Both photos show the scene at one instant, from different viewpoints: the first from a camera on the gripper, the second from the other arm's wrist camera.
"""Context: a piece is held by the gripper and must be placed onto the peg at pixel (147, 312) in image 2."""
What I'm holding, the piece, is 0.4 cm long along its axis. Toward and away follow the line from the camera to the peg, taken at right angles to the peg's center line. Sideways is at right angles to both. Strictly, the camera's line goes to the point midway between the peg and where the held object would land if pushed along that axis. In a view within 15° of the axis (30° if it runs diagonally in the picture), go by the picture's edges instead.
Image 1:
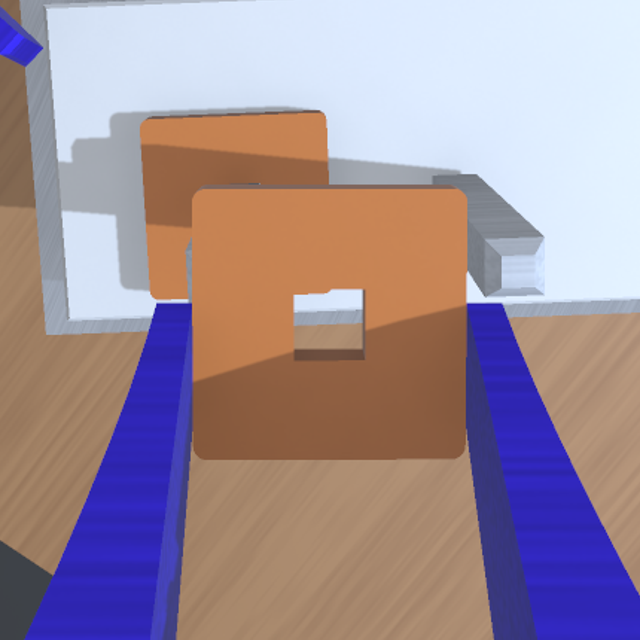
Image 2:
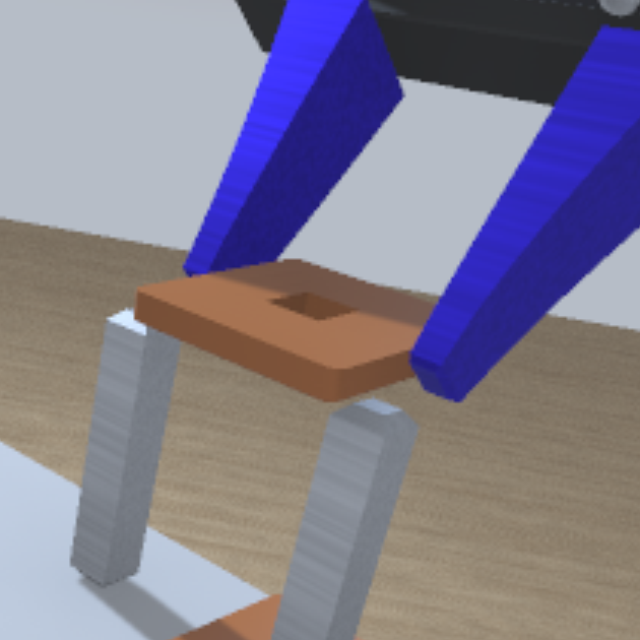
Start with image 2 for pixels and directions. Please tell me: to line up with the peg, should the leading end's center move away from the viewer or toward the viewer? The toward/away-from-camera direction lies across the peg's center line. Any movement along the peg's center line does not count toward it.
away
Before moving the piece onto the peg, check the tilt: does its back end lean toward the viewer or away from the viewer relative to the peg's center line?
toward
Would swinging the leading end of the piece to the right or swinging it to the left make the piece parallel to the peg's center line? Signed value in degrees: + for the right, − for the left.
-3
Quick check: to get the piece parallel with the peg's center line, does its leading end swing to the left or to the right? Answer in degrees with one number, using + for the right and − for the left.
-3
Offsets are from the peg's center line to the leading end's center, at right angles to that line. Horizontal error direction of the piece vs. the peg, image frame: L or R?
R
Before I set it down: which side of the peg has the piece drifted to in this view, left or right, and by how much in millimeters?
Right, 24.0 millimeters
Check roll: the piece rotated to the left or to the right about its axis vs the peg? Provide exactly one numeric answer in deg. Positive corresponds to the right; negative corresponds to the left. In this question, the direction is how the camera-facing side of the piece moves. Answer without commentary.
-2
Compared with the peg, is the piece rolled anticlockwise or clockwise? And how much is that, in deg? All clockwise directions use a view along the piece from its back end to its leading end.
clockwise, 2°
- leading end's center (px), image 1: [327, 314]
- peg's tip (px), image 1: [518, 271]
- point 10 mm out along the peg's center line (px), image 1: [539, 296]
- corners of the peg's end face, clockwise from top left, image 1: [501, 256], [534, 254], [535, 287], [501, 288]
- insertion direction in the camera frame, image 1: [0.00, -0.12, 0.99]
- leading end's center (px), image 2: [307, 336]
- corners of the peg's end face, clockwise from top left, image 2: [126, 309], [146, 306], [168, 315], [147, 318]
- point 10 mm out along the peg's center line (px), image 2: [157, 248]
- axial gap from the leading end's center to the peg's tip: 4.3 mm
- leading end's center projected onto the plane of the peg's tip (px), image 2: [300, 365]
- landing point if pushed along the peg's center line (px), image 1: [326, 303]
